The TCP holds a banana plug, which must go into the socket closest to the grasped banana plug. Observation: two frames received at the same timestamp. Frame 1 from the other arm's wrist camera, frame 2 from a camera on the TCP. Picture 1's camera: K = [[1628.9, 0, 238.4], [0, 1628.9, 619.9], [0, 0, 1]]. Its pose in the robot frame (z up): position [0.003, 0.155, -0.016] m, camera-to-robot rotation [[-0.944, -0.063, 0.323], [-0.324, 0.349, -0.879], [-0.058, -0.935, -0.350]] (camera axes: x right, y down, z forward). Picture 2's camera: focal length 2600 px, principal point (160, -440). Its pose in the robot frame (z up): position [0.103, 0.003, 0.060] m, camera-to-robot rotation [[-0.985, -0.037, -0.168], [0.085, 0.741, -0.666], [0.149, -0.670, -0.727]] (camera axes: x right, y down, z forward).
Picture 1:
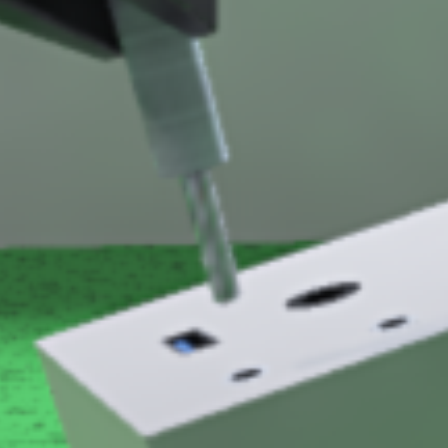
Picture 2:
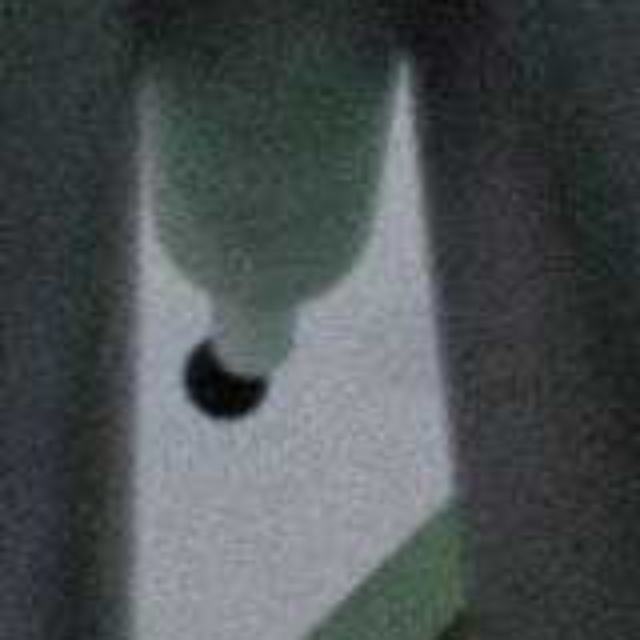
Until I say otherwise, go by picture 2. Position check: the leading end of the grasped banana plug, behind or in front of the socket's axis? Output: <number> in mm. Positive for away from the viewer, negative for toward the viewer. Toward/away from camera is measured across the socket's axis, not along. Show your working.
Picture 2: tip at (253, 338), socket at (226, 377)
Picture 1: tip at (228, 301), socket at (246, 374)
Let g be the gap along the axis, d the offset away from picture 2's camera, and s the offset to the right in picture 2
s ≈ 1.2 mm
In picture 2 it looks 1.8 mm out along the axis: 0.3 g + 0.95 d - 0.01 s = 1.8
In picture 1 it looks 10.0 mm out along the axis: 0.96 g + 0.23 d - 0.13 s = 10.0
Solving: g = 11.0 mm, d = -1.6 mm
Answer: -1.6
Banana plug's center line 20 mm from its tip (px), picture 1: (188, 152)
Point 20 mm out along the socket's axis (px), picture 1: (208, 233)
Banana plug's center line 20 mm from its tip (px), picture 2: (263, 178)
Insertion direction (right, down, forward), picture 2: [0.01, 0.57, 0.82]
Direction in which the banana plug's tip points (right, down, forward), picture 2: [0.01, 0.57, 0.82]
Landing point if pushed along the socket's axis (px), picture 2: (248, 408)
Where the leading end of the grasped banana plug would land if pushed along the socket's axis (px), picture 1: (249, 377)
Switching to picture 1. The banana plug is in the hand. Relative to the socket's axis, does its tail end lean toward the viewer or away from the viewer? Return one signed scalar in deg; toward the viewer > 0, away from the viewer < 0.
0
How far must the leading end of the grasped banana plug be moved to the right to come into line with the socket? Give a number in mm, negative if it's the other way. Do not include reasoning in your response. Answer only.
-0.3
